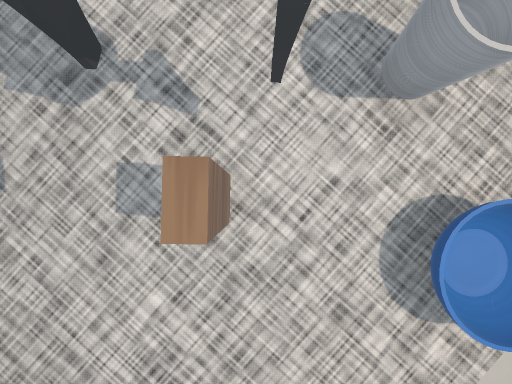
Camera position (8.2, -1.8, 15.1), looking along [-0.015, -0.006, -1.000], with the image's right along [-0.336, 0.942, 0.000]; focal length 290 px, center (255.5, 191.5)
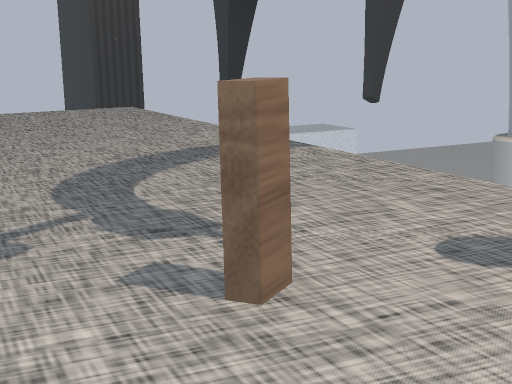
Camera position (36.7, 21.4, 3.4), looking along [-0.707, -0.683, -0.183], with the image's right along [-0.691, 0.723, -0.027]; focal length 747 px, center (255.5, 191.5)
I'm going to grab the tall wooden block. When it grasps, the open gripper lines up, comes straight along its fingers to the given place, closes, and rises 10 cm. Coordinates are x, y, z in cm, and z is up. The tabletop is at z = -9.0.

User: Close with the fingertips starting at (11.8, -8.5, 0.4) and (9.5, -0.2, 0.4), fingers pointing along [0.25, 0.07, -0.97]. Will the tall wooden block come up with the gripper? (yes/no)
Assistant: yes
